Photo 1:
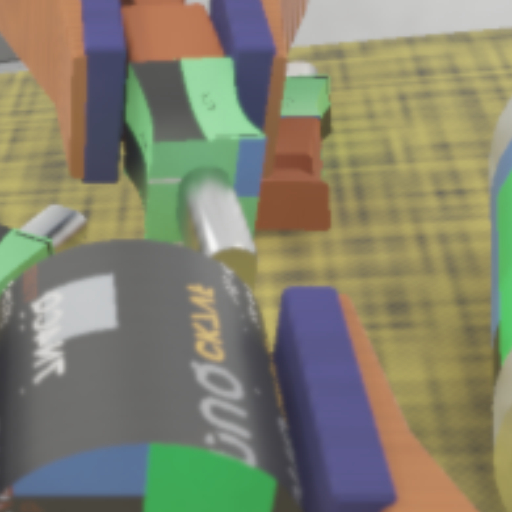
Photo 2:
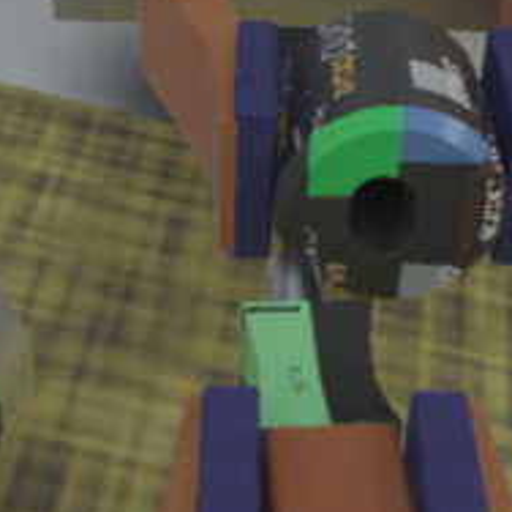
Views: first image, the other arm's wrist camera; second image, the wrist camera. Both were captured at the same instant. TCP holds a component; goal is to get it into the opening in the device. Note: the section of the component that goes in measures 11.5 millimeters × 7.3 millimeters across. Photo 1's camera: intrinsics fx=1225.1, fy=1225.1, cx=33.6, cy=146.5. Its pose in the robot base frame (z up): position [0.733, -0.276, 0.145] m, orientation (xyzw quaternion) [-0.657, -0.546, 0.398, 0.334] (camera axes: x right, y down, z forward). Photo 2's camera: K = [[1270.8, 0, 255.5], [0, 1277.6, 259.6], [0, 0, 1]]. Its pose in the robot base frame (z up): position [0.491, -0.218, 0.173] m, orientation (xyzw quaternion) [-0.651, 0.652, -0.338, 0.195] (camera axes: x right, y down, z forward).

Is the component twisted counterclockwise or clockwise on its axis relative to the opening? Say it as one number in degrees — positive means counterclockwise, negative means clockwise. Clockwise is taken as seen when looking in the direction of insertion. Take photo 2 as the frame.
0.0
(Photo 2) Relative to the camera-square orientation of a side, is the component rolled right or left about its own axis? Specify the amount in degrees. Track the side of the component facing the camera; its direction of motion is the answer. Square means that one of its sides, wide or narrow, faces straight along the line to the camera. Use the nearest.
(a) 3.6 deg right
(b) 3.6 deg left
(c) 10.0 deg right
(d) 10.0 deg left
c
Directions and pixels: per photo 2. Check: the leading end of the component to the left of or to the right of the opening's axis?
left
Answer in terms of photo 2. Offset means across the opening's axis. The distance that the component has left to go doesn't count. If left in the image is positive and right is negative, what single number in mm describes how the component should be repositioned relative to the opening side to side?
-13.1 mm
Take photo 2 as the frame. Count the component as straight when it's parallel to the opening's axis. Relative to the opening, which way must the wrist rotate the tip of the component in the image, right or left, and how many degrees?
Right, 4.9 degrees
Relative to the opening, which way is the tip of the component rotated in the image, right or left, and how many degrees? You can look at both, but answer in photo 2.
Left, 4.9 degrees
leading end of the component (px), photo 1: [228, 280]
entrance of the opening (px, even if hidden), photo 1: [134, 332]
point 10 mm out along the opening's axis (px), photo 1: [129, 275]
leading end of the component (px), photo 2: [289, 282]
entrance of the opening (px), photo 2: [381, 217]
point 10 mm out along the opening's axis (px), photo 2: [387, 261]
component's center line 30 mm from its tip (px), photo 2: [316, 446]
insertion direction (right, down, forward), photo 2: [0.00, -0.60, 0.80]
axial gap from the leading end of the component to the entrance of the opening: 11.9 mm
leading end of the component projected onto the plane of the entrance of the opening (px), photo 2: [288, 229]
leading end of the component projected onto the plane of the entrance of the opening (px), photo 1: [241, 347]
